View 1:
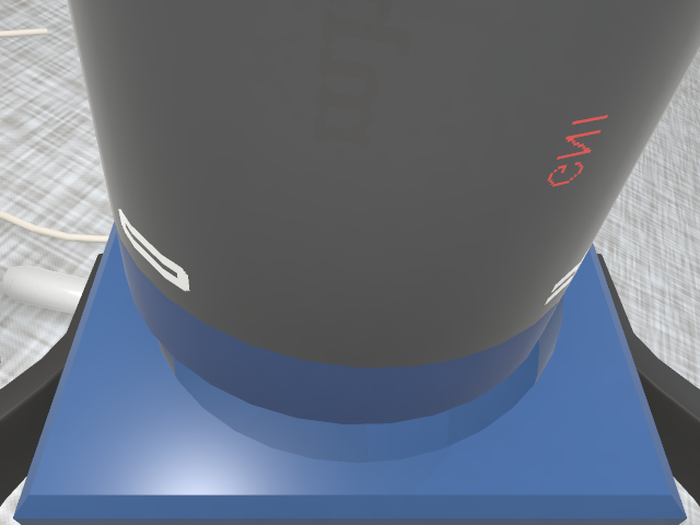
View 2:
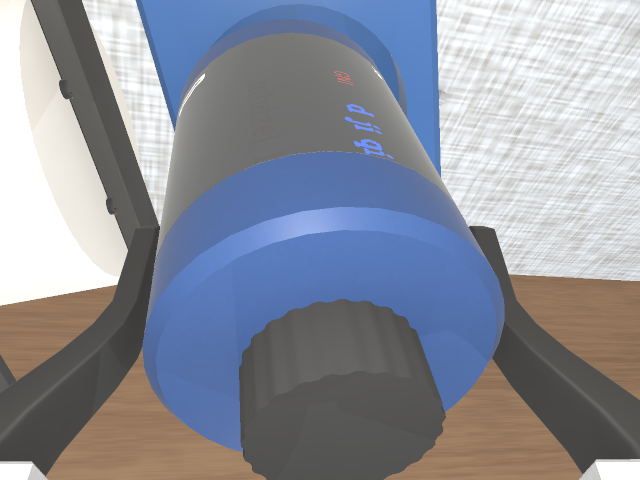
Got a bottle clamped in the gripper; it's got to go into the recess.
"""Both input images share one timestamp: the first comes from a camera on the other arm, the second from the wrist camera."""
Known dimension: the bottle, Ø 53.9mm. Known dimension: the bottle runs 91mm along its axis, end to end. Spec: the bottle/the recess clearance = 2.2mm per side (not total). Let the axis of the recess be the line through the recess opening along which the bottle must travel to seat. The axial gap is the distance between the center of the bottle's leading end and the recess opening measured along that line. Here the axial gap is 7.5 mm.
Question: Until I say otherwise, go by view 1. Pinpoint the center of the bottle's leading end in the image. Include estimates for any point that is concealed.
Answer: (342, 247)

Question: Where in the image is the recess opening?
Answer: (356, 265)

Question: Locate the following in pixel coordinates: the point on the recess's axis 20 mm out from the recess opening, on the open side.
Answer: (358, 158)

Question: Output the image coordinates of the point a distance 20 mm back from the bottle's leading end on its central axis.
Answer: (362, 115)

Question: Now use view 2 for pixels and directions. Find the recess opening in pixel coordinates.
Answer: (299, 119)

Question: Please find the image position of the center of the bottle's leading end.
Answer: (286, 124)

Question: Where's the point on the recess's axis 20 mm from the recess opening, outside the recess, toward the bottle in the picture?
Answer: (299, 148)

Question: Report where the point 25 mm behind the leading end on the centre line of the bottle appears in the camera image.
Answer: (295, 175)

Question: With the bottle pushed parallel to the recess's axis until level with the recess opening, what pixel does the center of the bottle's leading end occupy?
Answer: (286, 114)

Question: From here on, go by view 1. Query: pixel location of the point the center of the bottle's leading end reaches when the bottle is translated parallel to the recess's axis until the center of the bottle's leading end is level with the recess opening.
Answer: (343, 282)

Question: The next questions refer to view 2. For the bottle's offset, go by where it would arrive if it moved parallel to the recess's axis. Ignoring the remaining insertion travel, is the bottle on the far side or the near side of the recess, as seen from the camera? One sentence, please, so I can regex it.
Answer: It is on the near side.

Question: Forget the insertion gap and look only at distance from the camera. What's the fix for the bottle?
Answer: Move it away from the camera.

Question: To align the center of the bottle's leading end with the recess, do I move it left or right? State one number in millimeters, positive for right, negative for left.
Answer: +3.5

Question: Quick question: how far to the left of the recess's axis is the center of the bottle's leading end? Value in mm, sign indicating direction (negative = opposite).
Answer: +3.5

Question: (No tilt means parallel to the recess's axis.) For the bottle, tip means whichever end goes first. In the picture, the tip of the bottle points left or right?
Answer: left

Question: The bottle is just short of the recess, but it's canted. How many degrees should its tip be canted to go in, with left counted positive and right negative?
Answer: -6°

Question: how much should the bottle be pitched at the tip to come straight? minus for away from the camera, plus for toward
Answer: -6°

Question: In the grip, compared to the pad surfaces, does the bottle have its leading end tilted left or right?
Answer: left

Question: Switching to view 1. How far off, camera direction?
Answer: 3.2 mm too close to the camera.

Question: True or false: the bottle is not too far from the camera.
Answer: True
